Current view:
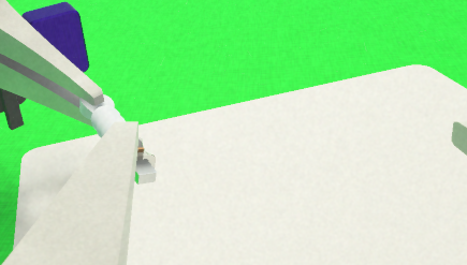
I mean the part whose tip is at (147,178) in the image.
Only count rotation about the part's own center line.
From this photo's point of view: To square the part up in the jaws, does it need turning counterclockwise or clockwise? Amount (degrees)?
Counterclockwise, 14°
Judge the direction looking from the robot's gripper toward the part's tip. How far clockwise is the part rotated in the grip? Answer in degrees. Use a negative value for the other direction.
-14
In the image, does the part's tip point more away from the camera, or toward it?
Toward
